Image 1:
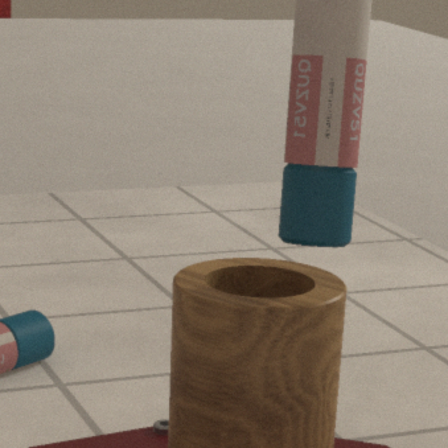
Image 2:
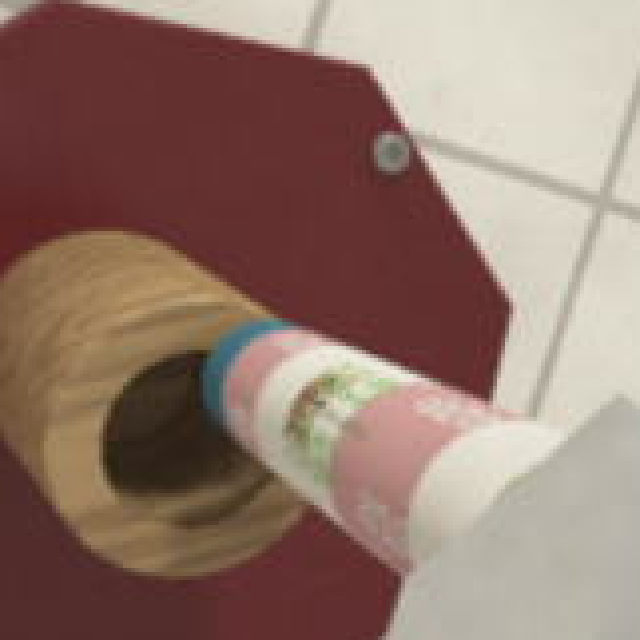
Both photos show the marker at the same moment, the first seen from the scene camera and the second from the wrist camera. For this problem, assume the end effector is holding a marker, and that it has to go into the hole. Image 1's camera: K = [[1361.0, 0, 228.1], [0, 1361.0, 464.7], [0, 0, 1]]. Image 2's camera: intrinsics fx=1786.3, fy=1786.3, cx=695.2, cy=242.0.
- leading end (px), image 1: (314, 244)
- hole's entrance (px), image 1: (260, 281)
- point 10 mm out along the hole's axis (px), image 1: (263, 228)
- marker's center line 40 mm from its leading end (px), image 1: (332, 17)
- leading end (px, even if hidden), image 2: (263, 380)
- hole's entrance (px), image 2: (195, 439)
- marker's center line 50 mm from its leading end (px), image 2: (371, 443)
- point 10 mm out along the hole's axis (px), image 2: (221, 463)
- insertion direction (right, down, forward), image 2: [-0.51, -0.17, 0.84]
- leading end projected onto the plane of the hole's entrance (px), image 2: (244, 365)
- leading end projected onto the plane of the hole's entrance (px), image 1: (311, 281)

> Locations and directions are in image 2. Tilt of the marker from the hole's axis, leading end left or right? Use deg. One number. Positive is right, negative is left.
7

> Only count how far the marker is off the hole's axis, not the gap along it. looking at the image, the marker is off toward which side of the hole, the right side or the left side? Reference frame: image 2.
the right side

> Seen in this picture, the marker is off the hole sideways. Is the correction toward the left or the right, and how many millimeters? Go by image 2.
Toward the left, 5.9 mm

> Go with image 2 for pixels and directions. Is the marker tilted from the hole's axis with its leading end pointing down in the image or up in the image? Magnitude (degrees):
down, 8 deg

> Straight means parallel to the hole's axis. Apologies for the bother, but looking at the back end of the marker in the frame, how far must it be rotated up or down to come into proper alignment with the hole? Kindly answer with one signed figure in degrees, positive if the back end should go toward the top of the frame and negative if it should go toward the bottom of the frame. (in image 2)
-8°

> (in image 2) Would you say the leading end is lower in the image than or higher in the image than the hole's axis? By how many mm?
higher, 7.7 mm

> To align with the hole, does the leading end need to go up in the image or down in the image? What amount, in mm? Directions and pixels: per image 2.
down, 7.7 mm
